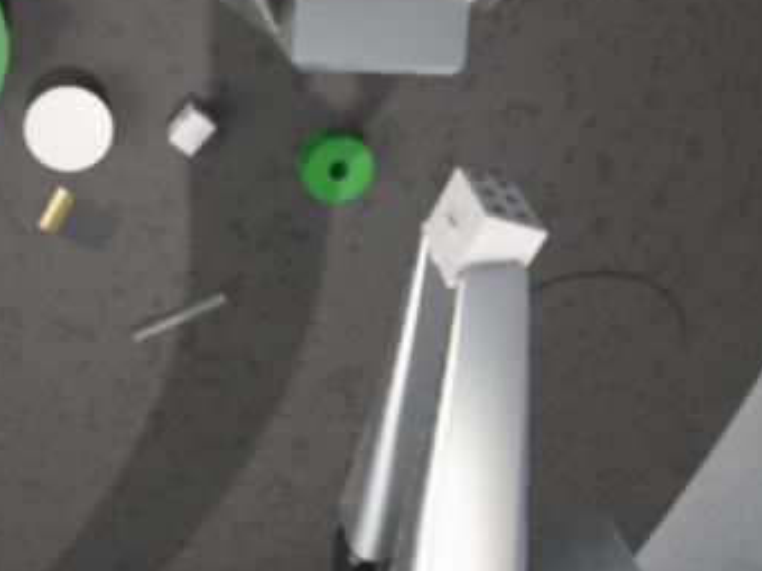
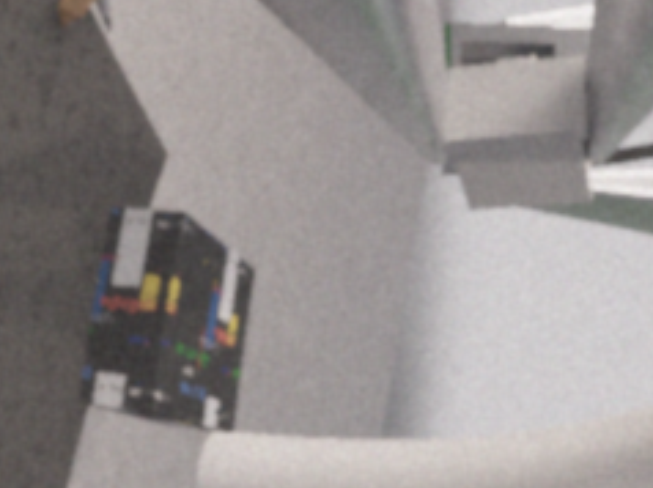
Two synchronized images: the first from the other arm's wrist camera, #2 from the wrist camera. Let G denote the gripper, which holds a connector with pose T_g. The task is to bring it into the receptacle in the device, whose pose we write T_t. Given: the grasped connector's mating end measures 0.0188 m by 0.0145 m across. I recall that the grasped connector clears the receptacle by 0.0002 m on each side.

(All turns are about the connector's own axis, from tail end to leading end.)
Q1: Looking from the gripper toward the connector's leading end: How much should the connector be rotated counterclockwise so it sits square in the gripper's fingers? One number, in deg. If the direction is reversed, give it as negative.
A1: 2
